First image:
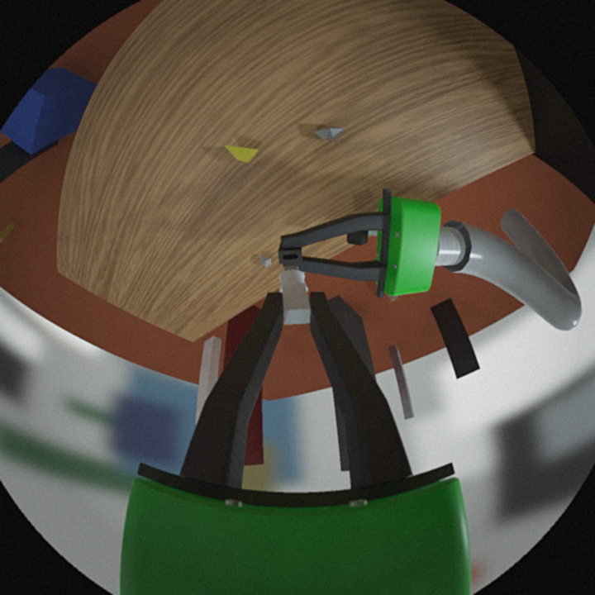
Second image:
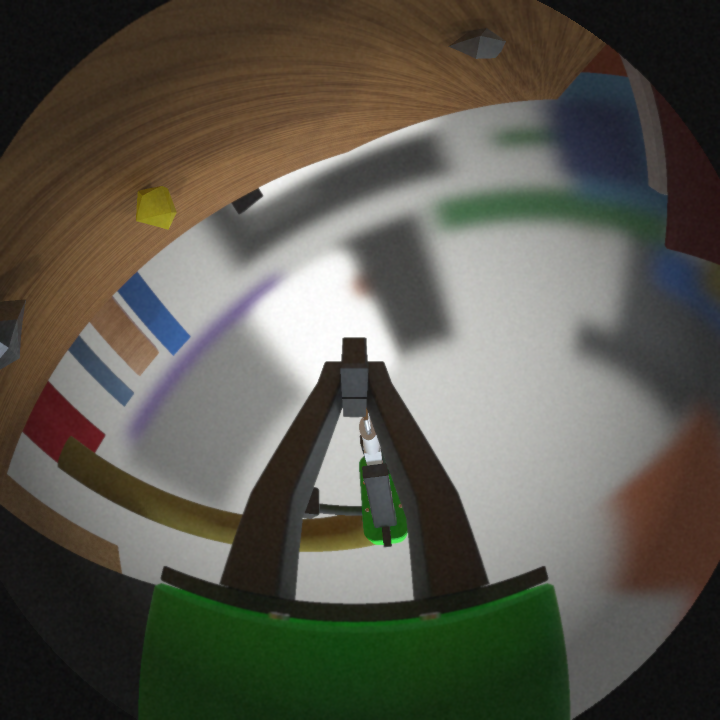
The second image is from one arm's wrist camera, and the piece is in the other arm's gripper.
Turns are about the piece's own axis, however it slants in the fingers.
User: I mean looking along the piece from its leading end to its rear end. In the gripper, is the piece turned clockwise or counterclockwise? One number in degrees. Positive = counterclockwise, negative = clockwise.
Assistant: 0.0
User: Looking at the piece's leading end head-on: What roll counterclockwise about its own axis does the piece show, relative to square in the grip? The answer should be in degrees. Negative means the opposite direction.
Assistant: 0.0
